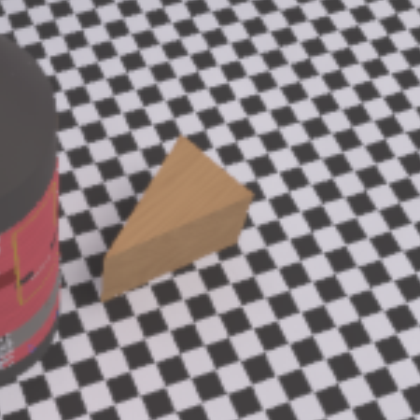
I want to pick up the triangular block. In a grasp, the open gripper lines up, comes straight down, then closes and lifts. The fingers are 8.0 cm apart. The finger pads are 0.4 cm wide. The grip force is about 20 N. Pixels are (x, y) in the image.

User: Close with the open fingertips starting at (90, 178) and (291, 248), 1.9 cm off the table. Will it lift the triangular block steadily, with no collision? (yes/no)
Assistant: yes
